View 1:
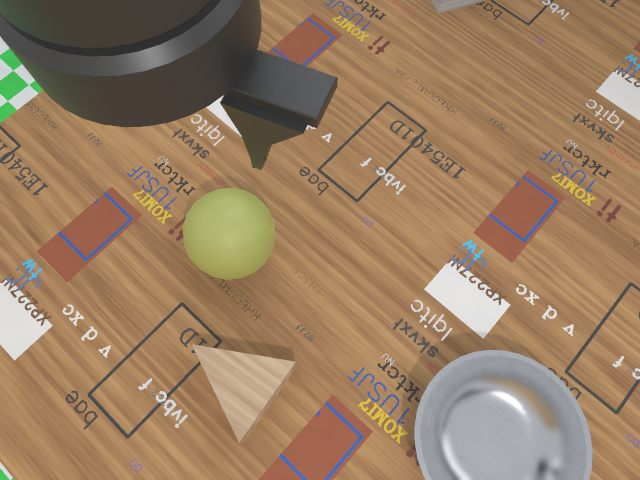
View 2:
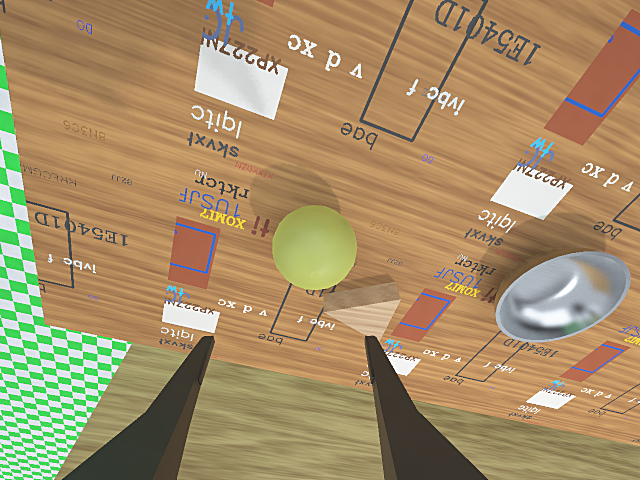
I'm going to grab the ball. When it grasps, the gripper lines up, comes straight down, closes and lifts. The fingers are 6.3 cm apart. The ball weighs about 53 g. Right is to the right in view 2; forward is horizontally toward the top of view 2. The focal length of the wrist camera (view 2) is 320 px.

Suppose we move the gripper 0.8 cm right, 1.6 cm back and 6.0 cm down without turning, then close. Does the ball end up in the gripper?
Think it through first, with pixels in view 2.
Open fingertips: (258, 274) and (363, 275)
Their height above the table: 5.0 cm
Way in: clear.
The fingers overlap it by 0.5 cm from their tips.
They meet a corner or a slope.
That's too steep for friction to hold.
Answer: No.

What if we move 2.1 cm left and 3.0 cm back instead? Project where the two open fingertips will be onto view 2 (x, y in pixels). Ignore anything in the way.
(180, 380) and (314, 379)

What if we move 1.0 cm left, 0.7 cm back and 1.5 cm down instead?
(204, 322) and (337, 322)

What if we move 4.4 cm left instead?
(108, 339) and (259, 339)

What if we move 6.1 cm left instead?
(67, 340) and (220, 339)

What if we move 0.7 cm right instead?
(231, 338) and (381, 338)

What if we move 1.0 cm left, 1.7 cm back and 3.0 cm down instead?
(216, 313) and (335, 313)

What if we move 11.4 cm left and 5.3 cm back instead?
(7, 409) and (133, 408)

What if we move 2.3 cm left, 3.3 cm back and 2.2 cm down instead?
(194, 346) and (312, 346)
